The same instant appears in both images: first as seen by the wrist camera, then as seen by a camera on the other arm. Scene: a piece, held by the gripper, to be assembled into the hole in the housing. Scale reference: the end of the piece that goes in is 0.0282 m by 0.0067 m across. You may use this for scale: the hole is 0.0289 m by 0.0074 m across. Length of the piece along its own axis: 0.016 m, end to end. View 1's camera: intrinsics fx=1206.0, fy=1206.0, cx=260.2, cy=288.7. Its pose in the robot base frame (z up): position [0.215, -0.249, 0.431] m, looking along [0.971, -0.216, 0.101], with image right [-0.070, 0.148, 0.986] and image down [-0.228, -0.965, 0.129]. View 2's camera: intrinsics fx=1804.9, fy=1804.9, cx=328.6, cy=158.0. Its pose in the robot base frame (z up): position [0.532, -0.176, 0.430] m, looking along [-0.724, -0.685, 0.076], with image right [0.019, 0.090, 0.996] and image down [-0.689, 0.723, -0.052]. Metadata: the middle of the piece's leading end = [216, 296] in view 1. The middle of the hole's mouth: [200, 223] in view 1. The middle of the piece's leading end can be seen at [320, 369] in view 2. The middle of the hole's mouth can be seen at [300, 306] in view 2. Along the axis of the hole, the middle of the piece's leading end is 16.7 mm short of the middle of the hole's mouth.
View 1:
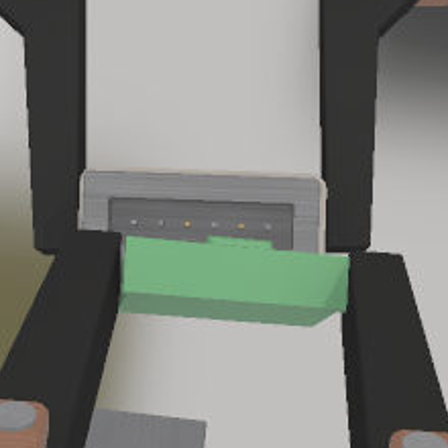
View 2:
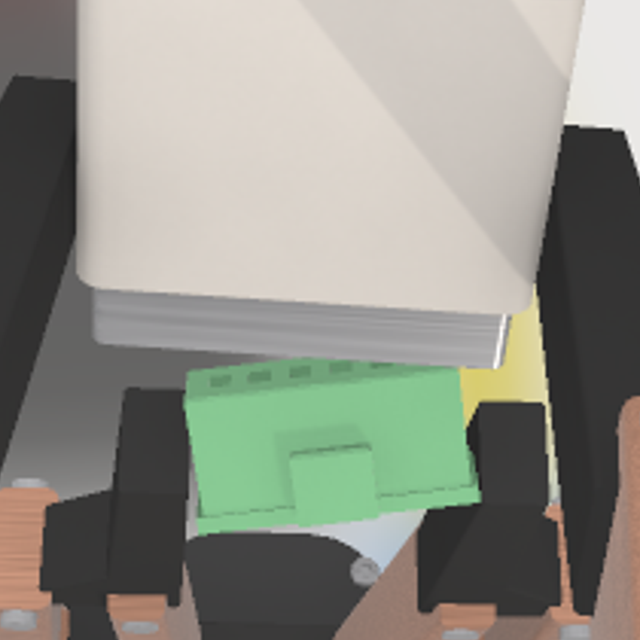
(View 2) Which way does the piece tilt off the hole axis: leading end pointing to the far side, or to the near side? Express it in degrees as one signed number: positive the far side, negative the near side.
+11
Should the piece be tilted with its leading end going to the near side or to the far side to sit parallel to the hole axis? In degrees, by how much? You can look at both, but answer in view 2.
near side, 11 degrees
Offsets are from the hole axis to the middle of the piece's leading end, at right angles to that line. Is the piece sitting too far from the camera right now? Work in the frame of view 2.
Yes
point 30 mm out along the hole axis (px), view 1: [193, 209]
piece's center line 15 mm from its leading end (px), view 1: [238, 274]
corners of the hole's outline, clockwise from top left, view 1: [108, 196], [294, 203], [292, 250], [106, 244]
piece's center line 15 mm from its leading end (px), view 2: [337, 493]
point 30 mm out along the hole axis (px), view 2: [279, 539]
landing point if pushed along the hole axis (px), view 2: [333, 238]
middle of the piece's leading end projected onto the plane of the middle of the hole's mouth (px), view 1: [218, 296]
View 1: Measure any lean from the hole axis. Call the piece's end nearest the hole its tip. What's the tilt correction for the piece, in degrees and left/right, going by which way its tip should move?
12° right
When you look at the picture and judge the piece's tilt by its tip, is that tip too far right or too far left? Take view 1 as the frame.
The tip is too far left.
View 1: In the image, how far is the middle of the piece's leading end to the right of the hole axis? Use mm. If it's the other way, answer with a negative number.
+2.7
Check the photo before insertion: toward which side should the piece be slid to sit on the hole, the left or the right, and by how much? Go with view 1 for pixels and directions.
The left, 2.7 mm
